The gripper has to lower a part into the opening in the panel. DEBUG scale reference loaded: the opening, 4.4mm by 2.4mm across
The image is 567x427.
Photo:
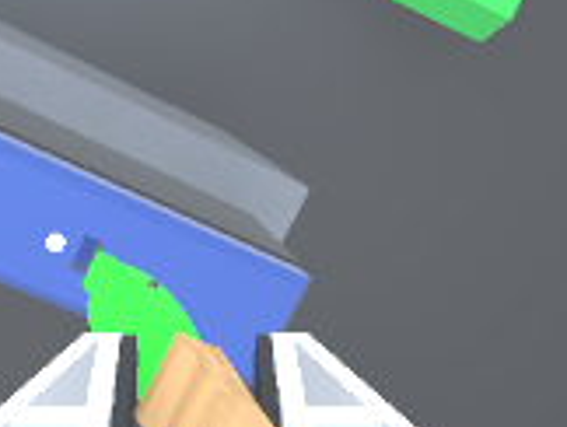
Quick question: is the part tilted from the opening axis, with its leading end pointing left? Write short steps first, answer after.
Leading end at [98, 269]
30 mm back along its center line: [192, 404]
If it were straight, that would be at [123, 373]
The difference has a component of 69.8 px right
At about 12.98 px/mm, that's 69.8 / 12.98 = 5.4 mm
Its tail end leans asin(5.4 / 30) = 10° that way, so its leading end points left
Final answer: Yes
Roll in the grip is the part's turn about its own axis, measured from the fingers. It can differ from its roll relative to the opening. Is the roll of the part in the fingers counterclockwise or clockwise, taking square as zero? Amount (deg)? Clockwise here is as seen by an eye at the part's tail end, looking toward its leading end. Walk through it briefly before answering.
Across its leading end, its midline runs from [89, 286] to [106, 252]
Square in the fingers, that would run from [98, 286] to [97, 251]
So it's rolled about 29° clockwise
Final answer: Clockwise, 29°
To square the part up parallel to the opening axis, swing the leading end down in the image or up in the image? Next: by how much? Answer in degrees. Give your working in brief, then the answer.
Leading end at [98, 269]
30 mm back along its center line: [192, 404]
If it were straight, that would be at [123, 373]
The difference has a component of 37.9 px down in the image
At about 12.08 px/mm, that's 37.9 / 12.08 = 3.1 mm
Its tail end leans asin(3.1 / 30) = 6° that way, so its leading end points up in the image
Final answer: Down, 6°
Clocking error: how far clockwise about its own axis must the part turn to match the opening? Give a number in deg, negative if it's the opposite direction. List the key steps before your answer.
Across its leading end, its midline runs from [89, 286] to [106, 252]
Matched to the opening, that would run from [90, 286] to [106, 252]
So it's rolled about 1° clockwise
Final answer: -1
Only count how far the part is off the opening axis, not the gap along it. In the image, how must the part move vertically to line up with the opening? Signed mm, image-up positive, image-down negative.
-1.3 mm
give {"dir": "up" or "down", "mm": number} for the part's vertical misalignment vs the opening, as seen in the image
{"dir": "up", "mm": 1.3}
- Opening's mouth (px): [87, 255]
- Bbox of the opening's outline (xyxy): [70, 234, 104, 276]
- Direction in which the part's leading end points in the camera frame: [-0.33, -0.39, 0.86]
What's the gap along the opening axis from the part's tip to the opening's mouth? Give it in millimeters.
Unclear when looking along the axis: probably 4 to 16 mm. A look from the side would help.
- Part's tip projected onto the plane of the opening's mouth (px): [91, 244]
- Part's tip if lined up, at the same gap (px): [92, 281]
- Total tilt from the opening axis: 12°
